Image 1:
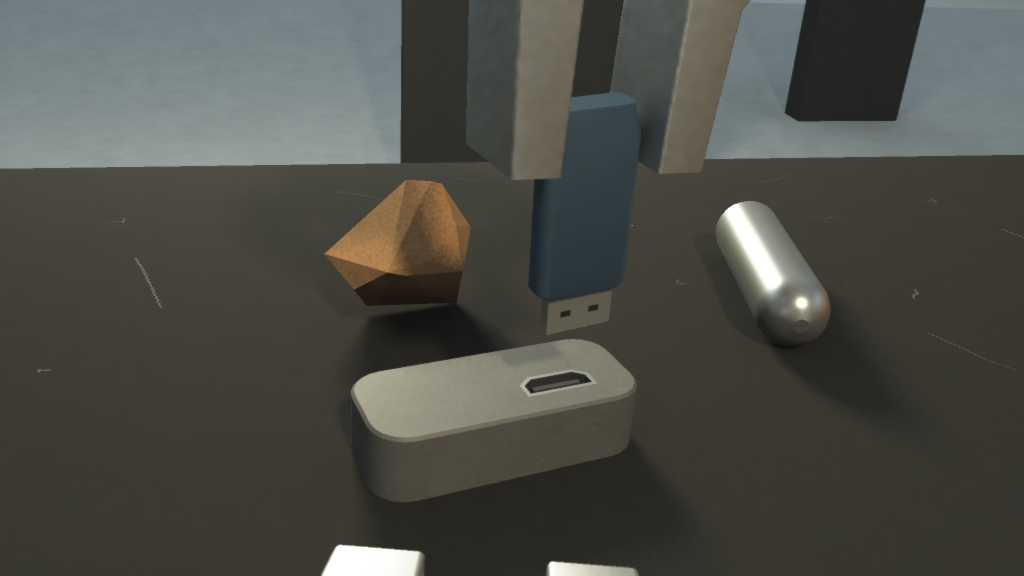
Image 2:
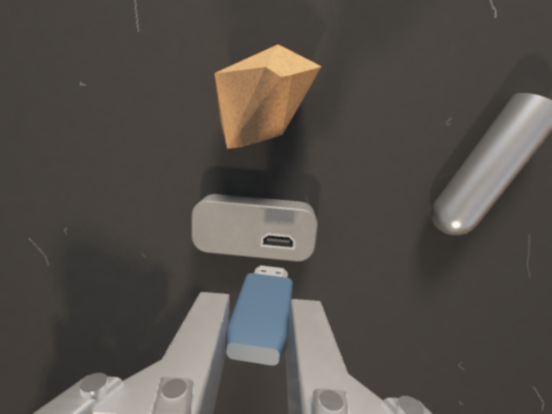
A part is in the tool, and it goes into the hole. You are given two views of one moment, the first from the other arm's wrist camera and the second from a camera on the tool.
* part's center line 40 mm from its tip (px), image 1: (589, 136)
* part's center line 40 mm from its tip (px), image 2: (256, 337)
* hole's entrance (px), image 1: (556, 381)
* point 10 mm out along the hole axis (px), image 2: (277, 249)
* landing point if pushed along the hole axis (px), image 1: (565, 400)
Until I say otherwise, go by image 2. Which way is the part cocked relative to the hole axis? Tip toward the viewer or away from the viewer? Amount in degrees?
toward, 4.6 degrees
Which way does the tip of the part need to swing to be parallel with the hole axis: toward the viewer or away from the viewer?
away
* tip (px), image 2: (271, 271)
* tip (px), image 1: (572, 322)
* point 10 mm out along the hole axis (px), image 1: (560, 341)
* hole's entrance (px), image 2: (278, 241)
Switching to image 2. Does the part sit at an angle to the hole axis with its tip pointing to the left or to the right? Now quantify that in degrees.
right, 3.1 degrees
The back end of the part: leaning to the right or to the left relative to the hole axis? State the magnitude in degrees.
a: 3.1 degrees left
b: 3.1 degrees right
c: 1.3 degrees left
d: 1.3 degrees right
a
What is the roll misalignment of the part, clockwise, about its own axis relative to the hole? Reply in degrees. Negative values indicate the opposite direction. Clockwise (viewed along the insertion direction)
0.0
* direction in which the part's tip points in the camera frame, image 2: [0.13, -0.33, 0.94]
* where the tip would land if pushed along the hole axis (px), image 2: (273, 254)
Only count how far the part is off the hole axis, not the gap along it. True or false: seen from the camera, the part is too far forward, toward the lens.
False
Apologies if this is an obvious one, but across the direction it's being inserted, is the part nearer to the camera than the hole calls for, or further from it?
further
